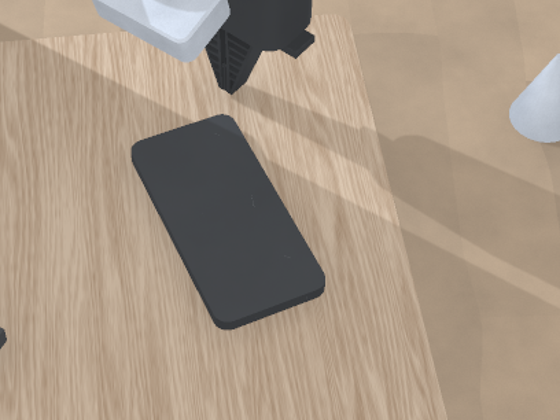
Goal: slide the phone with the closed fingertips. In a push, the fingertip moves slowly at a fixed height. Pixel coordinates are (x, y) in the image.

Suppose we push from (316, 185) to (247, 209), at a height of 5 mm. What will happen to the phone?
It slides along with almost no turn.
